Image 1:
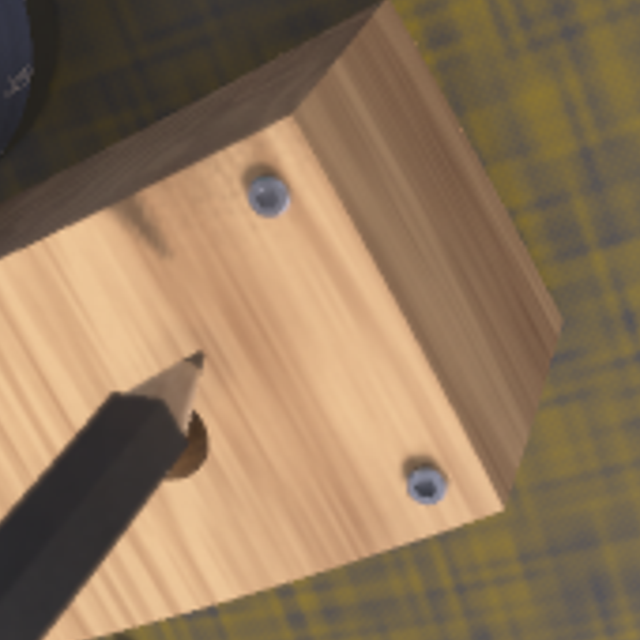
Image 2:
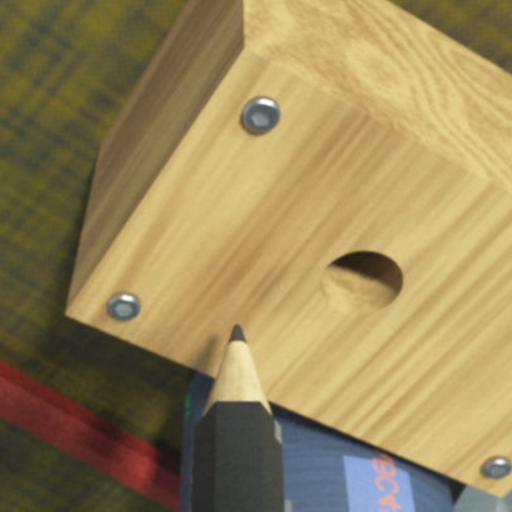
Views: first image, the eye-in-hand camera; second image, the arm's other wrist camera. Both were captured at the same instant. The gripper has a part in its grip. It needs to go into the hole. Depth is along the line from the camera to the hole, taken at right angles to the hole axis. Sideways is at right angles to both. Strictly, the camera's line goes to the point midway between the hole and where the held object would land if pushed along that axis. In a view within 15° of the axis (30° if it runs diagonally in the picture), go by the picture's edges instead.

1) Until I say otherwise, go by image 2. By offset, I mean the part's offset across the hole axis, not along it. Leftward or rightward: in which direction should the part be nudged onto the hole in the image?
Rightward
